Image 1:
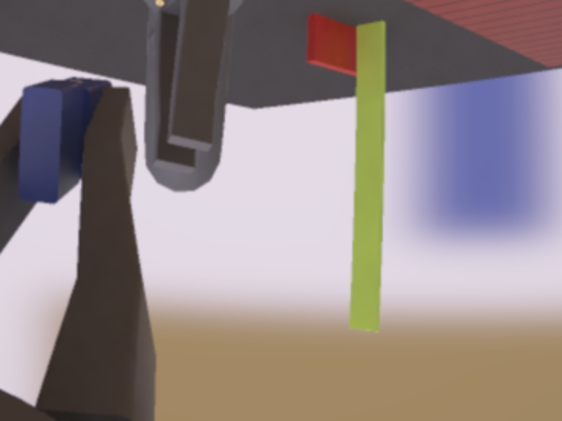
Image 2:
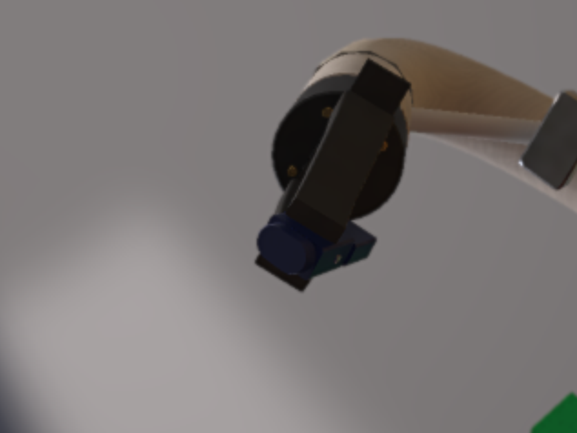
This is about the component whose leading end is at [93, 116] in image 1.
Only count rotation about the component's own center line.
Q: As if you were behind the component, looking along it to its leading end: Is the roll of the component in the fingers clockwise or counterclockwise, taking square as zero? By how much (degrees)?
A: 5.7° clockwise
